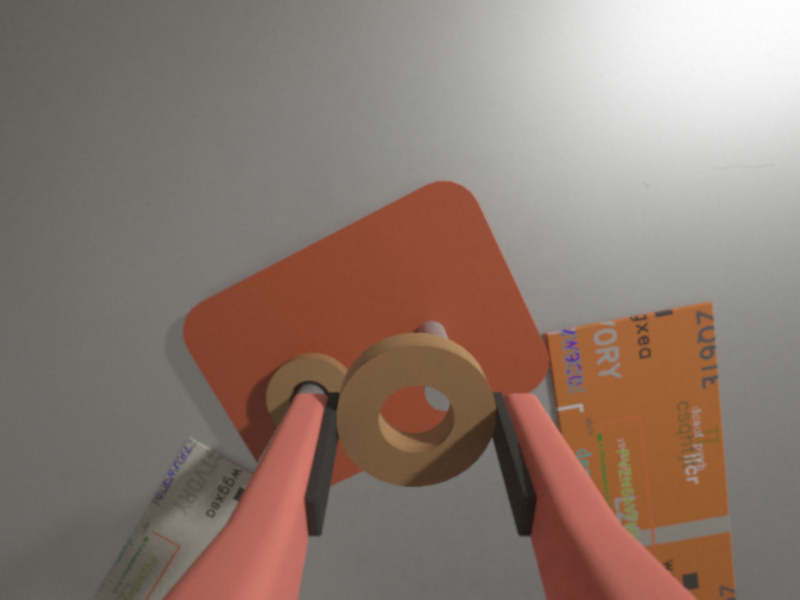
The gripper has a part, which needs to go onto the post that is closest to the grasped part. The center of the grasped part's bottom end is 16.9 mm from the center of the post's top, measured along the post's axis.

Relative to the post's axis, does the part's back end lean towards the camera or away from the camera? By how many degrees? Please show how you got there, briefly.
If it were straight, the part would be seen about 23° from end-on
It's seen about 30° from end-on
Its back end leans 30 - 23 = 7° away from the camera, so its leading end points towards the camera
So: Away, 7 degrees
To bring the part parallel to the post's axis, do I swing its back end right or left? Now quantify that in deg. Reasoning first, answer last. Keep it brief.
Leading end at (414, 401)
10 mm back along its center line: (418, 431)
If it were straight, that would be at (416, 424)
The difference has a component of 0.9 px right
At about 5.77 px/mm, that's 0.9 / 5.77 = 0.2 mm
Its back end leans asin(0.2 / 10) = 1° that way, so its leading end points left
So: Left, 1 degree
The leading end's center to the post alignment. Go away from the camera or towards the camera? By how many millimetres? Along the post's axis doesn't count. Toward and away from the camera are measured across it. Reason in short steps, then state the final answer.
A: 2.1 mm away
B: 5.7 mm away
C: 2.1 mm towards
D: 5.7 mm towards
Leading end at (414, 401), post at (445, 391)
Gap along the axis ≈ 16.9 mm
Pushed straight on, it lands at (412, 372)
Its miss has a component of 23.5 px towards the camera
Scale that way ≈ 4.13 px/mm
Offset = 23.5 / 4.13 = 5.7 mm
So: B
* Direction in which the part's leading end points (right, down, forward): [-0.04, -0.30, 0.95]
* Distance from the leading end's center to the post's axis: 9.0 mm
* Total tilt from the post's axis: 7 degrees
